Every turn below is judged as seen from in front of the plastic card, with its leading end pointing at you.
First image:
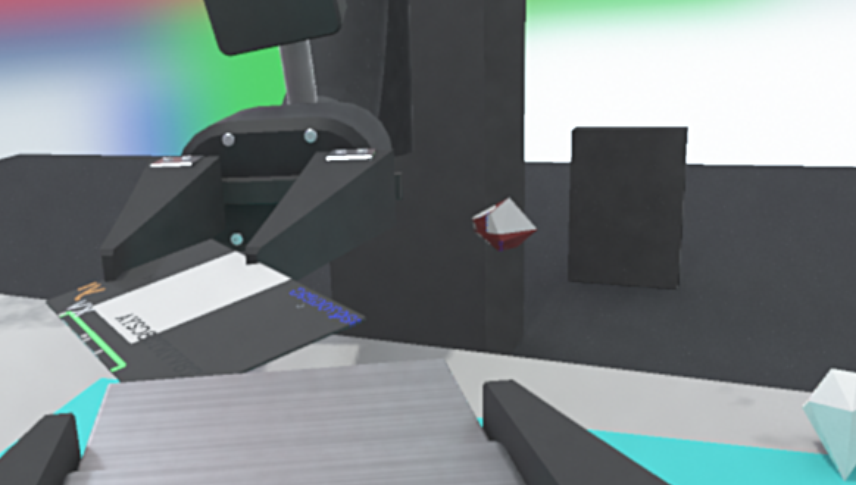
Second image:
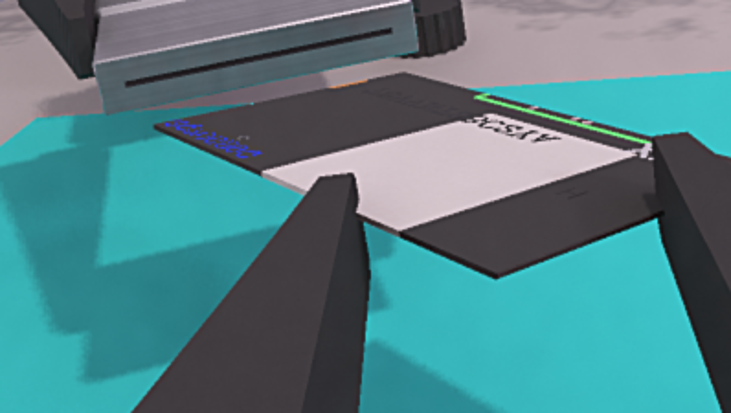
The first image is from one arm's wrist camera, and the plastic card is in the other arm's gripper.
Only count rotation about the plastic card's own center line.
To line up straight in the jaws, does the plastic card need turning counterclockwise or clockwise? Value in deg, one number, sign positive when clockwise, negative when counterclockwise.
+8.1
